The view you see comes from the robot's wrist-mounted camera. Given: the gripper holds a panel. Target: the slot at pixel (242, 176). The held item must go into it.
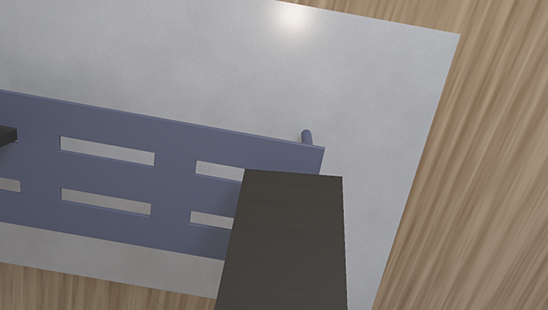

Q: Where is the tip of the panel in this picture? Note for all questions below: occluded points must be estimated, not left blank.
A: x=292, y=176

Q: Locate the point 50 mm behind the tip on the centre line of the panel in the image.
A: x=282, y=297

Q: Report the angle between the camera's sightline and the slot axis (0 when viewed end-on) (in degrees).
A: 24°

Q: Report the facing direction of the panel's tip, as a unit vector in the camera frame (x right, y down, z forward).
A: [0.10, -0.68, 0.73]

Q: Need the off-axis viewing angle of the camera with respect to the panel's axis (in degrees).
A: 46°

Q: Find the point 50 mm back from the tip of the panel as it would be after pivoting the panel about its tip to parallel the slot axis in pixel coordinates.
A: x=292, y=248

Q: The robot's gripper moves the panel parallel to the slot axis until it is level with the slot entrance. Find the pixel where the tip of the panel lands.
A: x=292, y=170

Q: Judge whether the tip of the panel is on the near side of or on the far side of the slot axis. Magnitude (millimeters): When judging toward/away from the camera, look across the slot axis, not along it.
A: Near side, 6 mm

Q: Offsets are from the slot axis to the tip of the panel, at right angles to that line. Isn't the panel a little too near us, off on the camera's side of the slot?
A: Yes

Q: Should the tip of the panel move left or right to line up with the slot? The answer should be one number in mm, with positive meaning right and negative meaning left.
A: -20

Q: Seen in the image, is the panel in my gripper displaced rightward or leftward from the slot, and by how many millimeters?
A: Rightward, 20 mm

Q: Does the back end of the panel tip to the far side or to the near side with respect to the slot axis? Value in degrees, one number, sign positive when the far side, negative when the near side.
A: 23

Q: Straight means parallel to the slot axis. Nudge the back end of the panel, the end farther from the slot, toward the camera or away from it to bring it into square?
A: Toward the camera

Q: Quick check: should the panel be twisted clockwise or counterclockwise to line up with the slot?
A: clockwise

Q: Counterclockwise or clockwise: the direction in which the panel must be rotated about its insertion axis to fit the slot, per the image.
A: clockwise

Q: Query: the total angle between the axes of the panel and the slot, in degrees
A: 23°
